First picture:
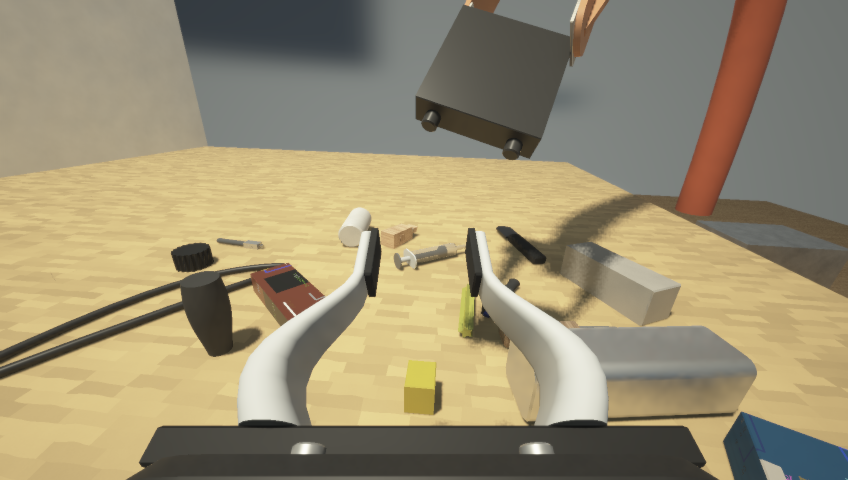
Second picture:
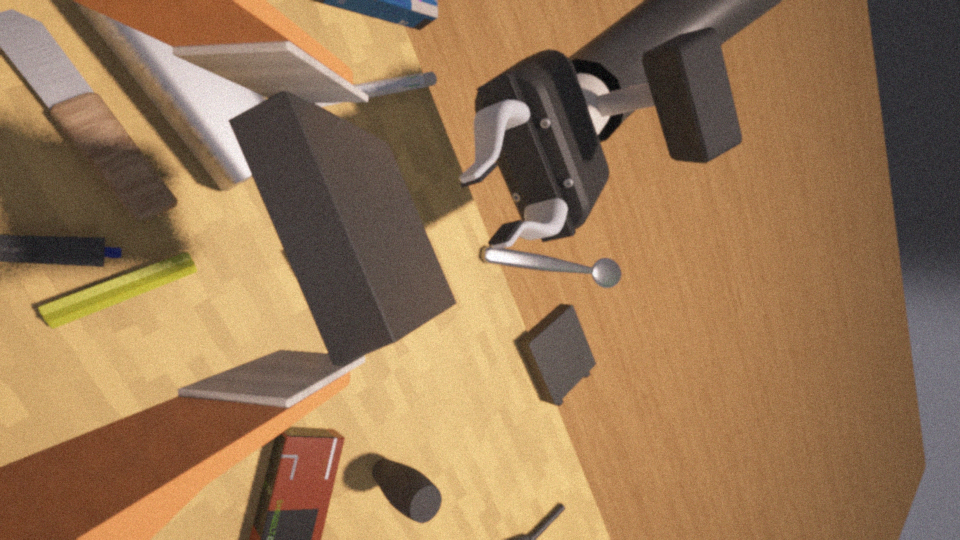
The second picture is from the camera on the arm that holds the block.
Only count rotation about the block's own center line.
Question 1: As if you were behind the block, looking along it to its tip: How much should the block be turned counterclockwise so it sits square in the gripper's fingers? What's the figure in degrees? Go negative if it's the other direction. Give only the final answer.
-25

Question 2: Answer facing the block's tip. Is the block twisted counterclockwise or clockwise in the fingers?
Clockwise

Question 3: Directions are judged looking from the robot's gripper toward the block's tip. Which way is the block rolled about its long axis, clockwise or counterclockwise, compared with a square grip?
Counterclockwise
